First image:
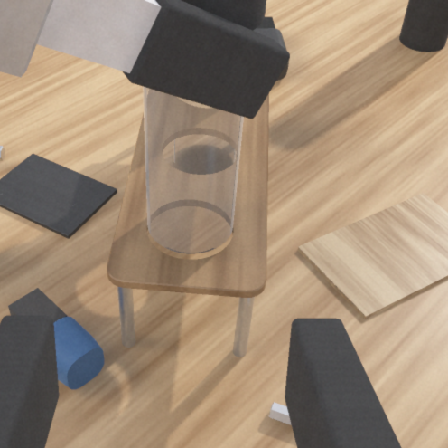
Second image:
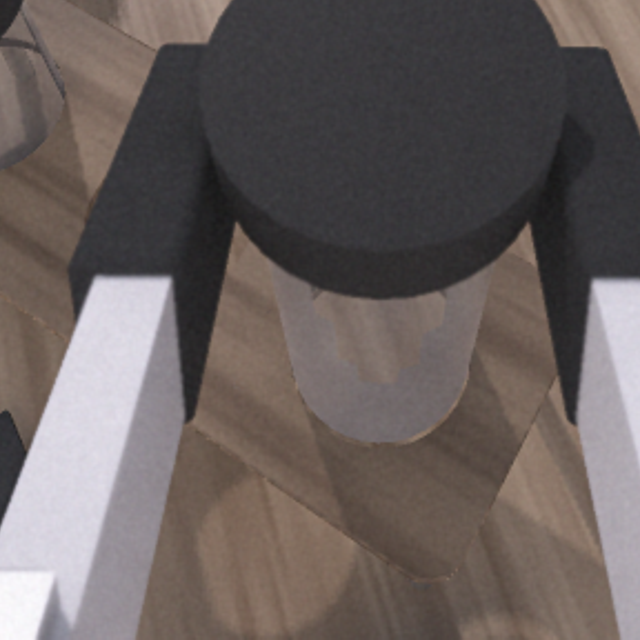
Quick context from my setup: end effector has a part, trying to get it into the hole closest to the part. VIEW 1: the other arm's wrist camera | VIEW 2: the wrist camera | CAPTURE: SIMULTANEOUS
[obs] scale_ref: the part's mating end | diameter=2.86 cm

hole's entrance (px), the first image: (190, 228)
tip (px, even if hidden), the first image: (190, 225)
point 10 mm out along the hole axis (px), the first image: (190, 205)
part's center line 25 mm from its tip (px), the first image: (192, 165)
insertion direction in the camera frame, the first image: [-0.01, 0.68, 0.73]
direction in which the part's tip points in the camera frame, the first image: [-0.01, 0.68, 0.73]
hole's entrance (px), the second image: (380, 351)
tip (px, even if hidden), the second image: (380, 348)
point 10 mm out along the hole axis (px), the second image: (380, 332)
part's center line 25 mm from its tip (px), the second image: (381, 296)
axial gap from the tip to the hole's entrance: 1 mm
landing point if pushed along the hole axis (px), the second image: (380, 351)
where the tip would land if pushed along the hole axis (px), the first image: (190, 228)
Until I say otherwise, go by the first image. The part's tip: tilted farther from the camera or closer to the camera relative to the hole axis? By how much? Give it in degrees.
0 degrees
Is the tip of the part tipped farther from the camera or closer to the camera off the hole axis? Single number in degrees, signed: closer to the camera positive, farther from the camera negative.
0
